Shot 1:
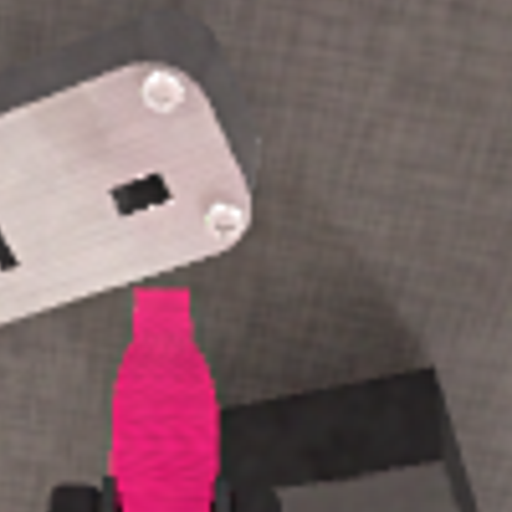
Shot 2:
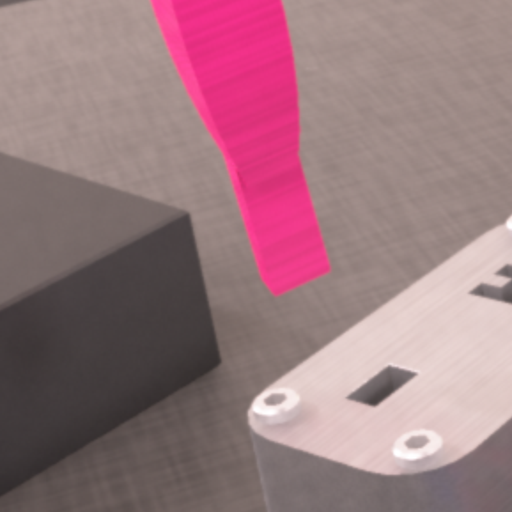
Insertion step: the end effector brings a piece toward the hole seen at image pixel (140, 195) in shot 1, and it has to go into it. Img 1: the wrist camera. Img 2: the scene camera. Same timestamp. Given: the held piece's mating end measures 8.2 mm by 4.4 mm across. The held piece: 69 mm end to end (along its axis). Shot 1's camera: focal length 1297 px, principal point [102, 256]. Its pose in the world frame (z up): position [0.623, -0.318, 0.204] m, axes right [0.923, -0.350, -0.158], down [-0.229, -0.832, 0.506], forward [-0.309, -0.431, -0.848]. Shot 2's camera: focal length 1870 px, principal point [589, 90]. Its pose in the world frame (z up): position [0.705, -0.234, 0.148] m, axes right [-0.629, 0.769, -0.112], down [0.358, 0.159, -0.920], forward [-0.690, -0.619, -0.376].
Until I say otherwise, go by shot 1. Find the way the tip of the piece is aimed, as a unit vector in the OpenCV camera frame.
[0.04, -0.39, 0.92]

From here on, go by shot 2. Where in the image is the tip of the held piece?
[296, 276]

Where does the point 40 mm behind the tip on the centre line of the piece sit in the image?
[220, 17]

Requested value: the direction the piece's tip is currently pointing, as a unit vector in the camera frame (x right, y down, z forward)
[0.15, 0.83, 0.53]

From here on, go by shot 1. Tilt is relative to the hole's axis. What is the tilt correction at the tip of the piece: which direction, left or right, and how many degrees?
Right, 5.3°

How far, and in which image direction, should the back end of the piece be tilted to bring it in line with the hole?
5.3° to the left

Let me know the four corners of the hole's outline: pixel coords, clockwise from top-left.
[107, 190], [159, 172], [173, 200], [121, 218]

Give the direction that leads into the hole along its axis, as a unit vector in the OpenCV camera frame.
[0.16, -0.51, 0.85]

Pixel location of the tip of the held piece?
[161, 301]

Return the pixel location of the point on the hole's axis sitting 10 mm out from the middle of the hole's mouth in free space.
[131, 226]

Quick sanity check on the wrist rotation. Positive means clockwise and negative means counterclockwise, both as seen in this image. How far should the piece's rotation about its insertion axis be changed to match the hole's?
-26.6°

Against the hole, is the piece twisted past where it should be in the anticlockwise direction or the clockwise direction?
clockwise

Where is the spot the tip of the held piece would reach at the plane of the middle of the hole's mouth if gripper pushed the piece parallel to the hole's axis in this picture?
[171, 256]

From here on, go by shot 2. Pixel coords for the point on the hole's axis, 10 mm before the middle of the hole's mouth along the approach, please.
[370, 318]

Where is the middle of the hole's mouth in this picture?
[382, 384]

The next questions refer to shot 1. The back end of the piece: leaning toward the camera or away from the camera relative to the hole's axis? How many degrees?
Toward, 8.9°

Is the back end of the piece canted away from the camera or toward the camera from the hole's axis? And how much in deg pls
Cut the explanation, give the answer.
Toward, 8.9°

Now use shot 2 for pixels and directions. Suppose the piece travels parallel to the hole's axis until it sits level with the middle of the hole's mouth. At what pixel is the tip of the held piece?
[314, 366]

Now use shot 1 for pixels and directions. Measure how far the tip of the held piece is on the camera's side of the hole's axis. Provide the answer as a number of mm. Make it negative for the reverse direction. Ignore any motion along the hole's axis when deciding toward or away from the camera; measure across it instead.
-9.5

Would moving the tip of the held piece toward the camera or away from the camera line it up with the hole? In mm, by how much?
Toward, 9.5 mm

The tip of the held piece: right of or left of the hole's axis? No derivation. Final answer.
Right

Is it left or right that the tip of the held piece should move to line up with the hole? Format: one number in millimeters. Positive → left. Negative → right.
7.3

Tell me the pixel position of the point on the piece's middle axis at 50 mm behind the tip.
[163, 481]

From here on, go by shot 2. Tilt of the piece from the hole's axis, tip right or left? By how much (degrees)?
Right, 4.2°

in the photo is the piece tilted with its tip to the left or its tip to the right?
right
